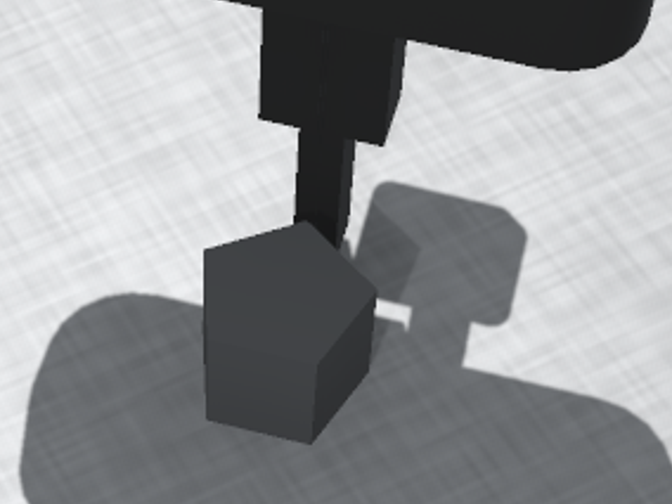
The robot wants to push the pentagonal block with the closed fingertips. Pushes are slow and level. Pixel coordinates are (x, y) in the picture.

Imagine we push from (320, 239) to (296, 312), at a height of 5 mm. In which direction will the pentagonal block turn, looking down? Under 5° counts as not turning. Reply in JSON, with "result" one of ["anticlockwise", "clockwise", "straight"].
{"result": "straight"}
